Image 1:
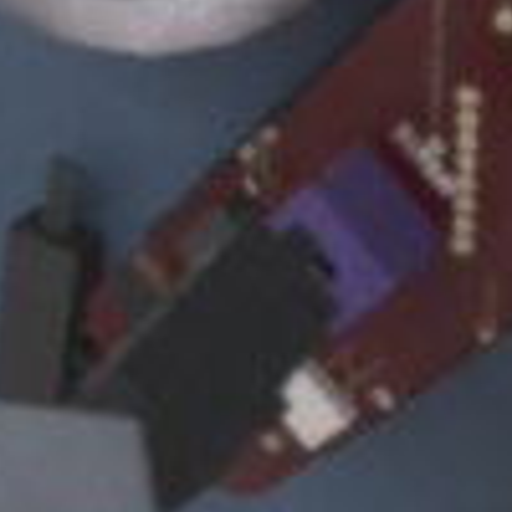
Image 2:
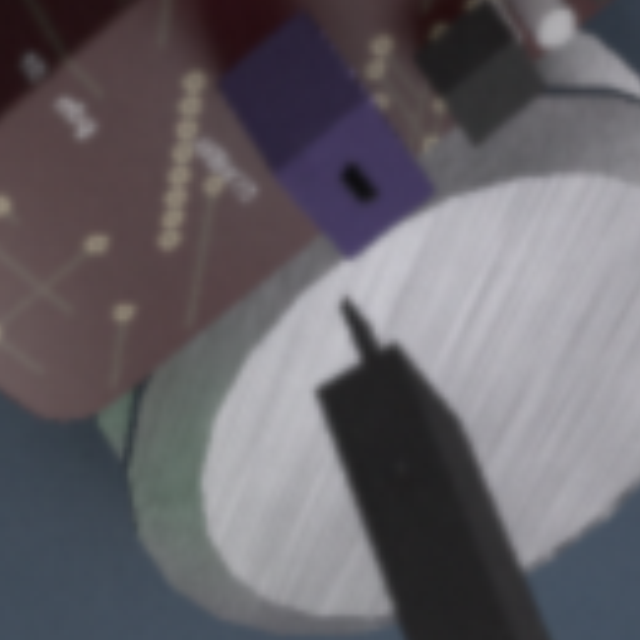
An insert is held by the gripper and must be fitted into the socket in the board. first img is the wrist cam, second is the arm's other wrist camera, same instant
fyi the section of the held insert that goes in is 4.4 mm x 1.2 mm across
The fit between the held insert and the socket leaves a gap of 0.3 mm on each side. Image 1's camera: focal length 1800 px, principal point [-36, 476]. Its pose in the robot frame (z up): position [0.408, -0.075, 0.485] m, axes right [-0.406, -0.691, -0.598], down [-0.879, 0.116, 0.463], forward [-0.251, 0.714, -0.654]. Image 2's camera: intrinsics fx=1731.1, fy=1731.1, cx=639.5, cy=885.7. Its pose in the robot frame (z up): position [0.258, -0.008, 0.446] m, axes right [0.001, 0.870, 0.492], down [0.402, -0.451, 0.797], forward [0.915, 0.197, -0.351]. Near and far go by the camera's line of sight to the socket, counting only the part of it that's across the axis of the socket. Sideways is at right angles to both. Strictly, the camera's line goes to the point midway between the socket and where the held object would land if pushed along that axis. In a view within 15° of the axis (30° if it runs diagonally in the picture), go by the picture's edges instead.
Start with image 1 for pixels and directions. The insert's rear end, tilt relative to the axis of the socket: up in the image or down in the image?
Down
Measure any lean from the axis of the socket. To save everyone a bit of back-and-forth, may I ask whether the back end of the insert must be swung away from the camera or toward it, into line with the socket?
Away
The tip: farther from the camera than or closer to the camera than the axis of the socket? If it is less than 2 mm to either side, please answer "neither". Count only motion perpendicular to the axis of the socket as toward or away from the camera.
Closer
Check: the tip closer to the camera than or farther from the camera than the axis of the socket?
Closer
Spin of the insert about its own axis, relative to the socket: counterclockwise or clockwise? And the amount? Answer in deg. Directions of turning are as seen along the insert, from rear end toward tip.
Hard to tell from this view: probably between 12 degrees clockwise and 16 degrees counterclockwise. A closer look or another angle would help.
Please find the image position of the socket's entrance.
[320, 261]
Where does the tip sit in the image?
[306, 236]
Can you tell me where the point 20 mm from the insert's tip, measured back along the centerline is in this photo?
[234, 325]
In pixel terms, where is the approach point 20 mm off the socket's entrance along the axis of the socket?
[218, 344]
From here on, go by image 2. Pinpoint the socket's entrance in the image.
[358, 184]
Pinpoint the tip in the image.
[354, 313]
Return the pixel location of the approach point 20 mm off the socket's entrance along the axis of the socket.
[467, 348]
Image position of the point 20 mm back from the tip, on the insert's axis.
[422, 489]
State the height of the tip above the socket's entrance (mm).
8.0
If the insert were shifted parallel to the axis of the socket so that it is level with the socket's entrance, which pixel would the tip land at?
[313, 250]
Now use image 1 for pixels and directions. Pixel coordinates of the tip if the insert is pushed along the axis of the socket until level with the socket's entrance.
[345, 205]
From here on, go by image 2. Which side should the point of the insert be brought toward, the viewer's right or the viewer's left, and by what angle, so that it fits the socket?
The viewer's left, 8°
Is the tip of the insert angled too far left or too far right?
Too far right
